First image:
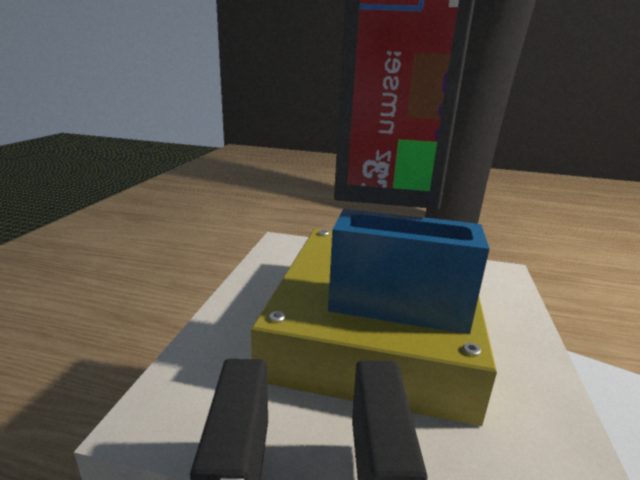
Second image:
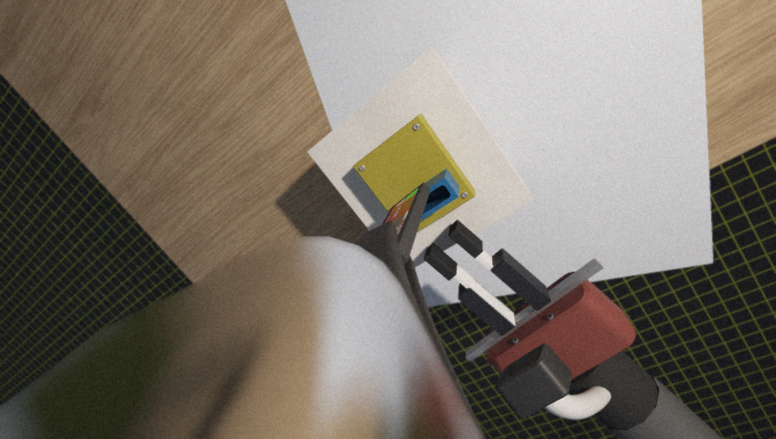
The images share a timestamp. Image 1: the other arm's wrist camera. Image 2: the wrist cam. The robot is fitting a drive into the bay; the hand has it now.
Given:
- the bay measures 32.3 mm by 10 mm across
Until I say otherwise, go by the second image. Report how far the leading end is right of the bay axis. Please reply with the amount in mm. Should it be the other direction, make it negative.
-11.8
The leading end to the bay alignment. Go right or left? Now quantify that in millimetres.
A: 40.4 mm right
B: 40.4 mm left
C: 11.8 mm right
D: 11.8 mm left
C
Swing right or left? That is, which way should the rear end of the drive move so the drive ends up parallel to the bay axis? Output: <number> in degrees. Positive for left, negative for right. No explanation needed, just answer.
0
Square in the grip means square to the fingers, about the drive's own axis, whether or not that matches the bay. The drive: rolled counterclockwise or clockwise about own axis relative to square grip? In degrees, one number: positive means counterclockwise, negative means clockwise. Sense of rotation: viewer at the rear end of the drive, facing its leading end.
15
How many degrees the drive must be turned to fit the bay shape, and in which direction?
4° clockwise
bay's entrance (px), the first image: (409, 226)
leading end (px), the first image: (386, 200)
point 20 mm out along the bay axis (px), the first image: (419, 151)
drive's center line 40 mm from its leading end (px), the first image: (403, 47)
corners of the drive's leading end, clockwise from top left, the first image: (336, 192), (437, 201), (440, 209), (333, 200)
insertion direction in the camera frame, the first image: [-0.04, 0.91, 0.41]
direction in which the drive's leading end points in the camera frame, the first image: [-0.04, 0.91, 0.41]
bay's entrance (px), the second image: (427, 202)
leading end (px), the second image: (410, 199)
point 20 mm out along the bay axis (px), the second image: (424, 212)
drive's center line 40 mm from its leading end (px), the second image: (400, 221)
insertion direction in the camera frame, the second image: [0.20, -0.36, 0.91]
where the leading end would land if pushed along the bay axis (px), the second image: (411, 197)
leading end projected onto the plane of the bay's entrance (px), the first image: (384, 211)
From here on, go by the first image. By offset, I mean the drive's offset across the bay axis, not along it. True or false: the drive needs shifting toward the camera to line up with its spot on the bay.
True
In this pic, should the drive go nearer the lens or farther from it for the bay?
Nearer
